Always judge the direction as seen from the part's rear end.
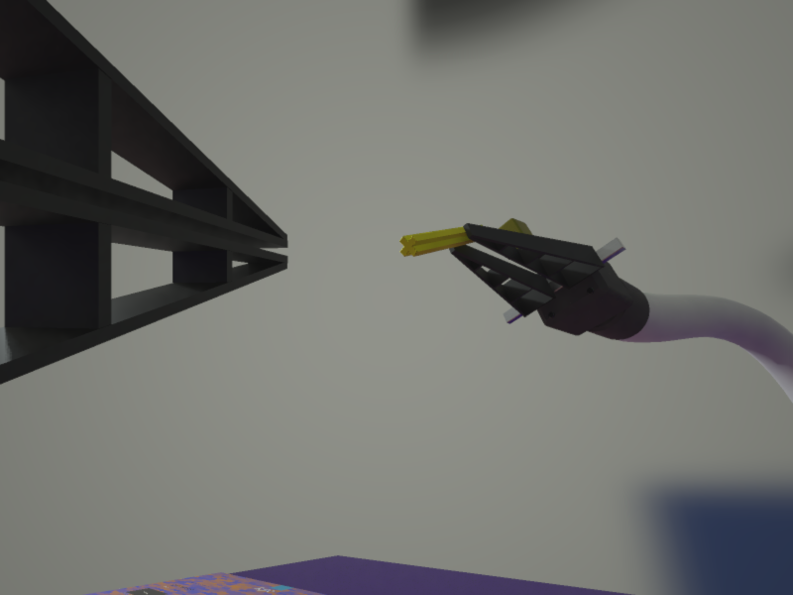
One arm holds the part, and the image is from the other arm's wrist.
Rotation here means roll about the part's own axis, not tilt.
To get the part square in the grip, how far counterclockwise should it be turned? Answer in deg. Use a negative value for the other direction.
8
